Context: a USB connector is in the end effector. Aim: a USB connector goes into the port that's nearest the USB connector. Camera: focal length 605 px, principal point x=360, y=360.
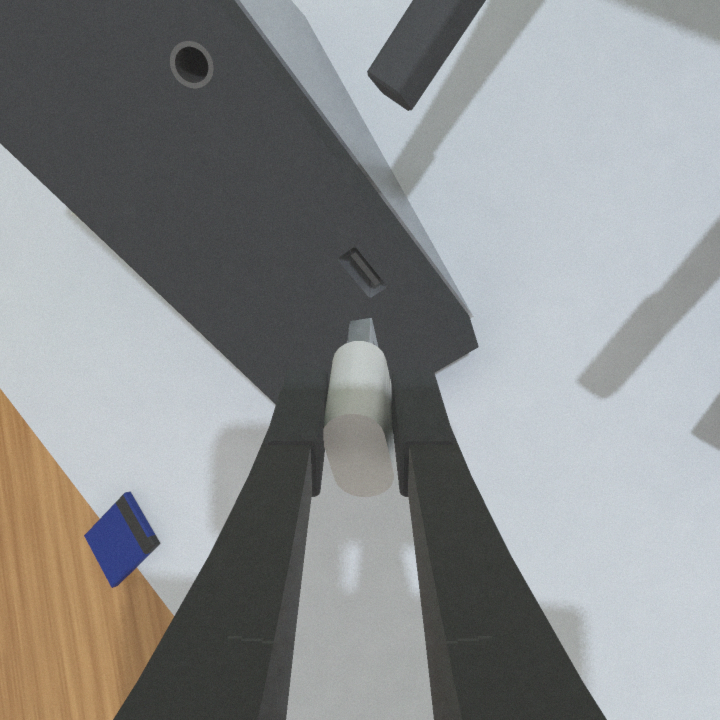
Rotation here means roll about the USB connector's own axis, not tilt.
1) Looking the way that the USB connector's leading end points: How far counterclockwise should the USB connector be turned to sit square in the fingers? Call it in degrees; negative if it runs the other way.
-12
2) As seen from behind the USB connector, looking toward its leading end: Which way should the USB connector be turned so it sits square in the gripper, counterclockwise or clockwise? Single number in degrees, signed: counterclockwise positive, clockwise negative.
-12
